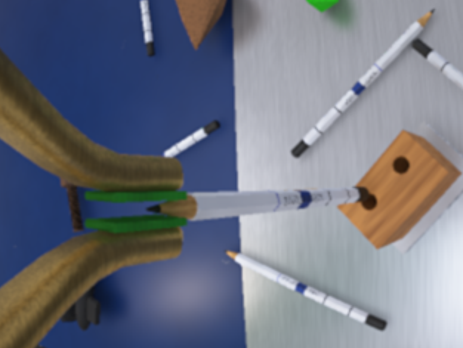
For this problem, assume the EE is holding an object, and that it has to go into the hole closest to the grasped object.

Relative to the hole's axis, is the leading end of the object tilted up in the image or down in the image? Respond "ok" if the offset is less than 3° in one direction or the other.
ok

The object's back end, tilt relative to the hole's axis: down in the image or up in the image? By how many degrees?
0°

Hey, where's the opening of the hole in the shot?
(369, 201)

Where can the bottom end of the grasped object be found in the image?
(362, 193)

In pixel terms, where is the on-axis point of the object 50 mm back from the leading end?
(314, 197)

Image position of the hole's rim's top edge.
(368, 193)

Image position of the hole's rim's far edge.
(361, 202)

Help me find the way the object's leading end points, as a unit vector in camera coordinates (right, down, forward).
[0.53, 0.03, 0.85]

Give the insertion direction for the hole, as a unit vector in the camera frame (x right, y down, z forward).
[0.53, 0.03, 0.85]

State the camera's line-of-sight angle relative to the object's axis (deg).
21°

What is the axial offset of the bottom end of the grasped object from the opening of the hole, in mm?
6 mm

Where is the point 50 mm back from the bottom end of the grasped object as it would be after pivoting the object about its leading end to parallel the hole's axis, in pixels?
(314, 197)

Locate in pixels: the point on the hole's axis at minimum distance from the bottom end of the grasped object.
(364, 202)

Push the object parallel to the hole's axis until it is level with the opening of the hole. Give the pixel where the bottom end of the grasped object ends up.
(367, 193)

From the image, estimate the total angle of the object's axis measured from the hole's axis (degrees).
0°
